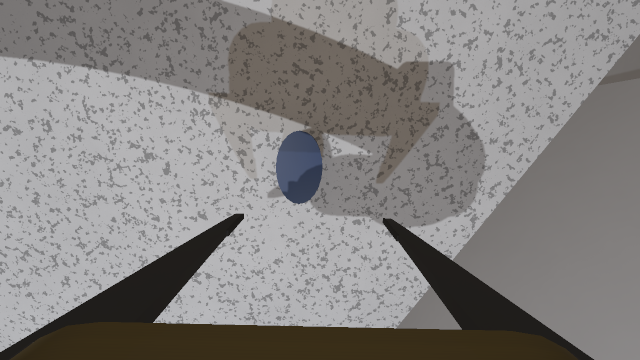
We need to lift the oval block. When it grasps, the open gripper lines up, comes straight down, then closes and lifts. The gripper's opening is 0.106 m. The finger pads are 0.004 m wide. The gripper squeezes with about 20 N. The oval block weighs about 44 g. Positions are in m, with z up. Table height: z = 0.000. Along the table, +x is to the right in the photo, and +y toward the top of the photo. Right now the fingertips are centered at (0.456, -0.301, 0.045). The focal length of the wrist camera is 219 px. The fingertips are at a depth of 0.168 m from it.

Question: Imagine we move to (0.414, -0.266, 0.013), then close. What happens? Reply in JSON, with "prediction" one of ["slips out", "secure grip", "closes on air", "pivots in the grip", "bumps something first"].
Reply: {"prediction": "secure grip"}
